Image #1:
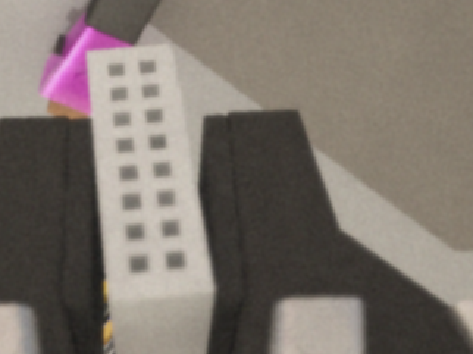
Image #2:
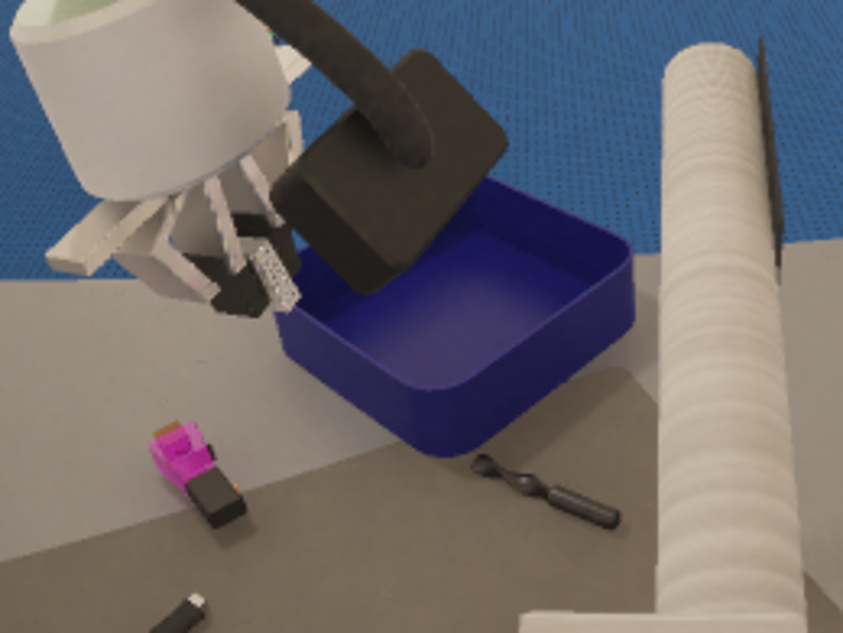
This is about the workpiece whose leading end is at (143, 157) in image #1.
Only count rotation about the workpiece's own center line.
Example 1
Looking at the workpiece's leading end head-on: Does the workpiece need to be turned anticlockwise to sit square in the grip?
No
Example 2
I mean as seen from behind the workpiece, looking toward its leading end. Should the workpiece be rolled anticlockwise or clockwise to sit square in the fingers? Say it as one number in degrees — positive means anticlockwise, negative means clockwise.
5
